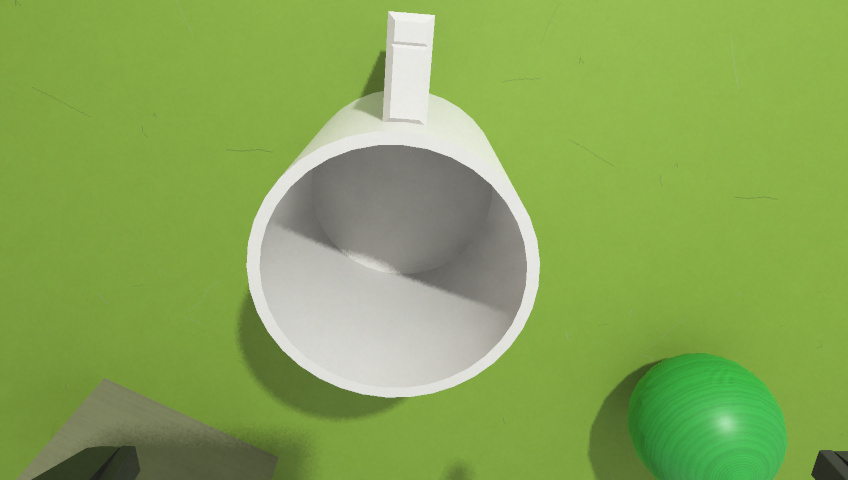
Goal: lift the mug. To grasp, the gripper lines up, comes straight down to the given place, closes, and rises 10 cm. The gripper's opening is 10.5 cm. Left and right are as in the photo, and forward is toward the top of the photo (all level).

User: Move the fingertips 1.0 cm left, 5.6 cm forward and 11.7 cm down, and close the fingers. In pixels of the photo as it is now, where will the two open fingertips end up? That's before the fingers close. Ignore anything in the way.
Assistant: [244, 38] and [584, 44]

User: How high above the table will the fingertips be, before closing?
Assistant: 4.0 cm

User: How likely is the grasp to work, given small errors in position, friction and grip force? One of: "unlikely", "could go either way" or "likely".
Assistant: likely

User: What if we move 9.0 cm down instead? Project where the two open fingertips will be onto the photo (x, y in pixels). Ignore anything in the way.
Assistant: [275, 240] and [622, 244]

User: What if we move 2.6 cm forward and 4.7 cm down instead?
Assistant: [217, 202] and [703, 208]
